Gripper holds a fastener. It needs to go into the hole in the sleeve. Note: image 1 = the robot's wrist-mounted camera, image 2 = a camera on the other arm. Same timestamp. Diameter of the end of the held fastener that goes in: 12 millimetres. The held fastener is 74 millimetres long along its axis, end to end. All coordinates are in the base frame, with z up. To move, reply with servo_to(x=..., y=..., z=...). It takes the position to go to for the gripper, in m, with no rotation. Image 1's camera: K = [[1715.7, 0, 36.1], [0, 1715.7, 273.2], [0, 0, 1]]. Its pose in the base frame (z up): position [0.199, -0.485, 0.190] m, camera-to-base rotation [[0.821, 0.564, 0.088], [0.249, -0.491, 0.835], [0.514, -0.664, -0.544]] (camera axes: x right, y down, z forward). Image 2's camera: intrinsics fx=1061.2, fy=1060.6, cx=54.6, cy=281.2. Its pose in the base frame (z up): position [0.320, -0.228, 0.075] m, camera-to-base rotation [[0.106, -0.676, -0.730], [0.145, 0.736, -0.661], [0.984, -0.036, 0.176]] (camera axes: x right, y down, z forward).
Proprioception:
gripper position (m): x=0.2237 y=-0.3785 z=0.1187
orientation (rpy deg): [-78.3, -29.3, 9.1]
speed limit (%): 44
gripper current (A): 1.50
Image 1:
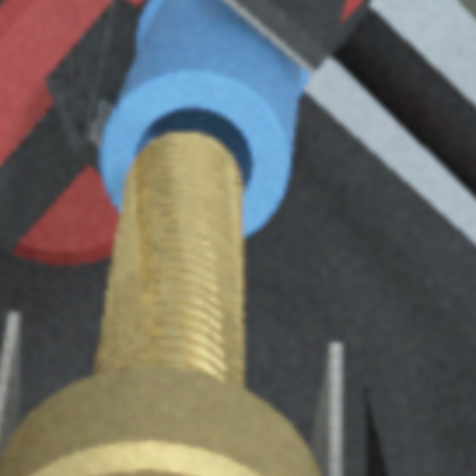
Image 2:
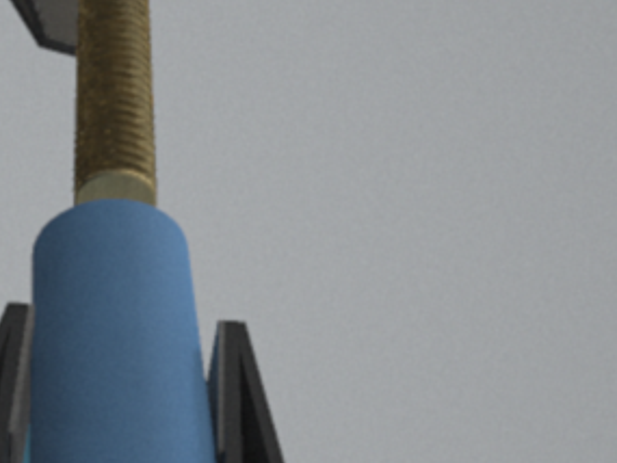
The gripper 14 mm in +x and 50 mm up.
servo_to(x=0.2377, y=-0.3785, z=0.1687)

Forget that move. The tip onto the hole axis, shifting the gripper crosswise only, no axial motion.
servo_to(x=0.2246, y=-0.3787, z=0.1174)
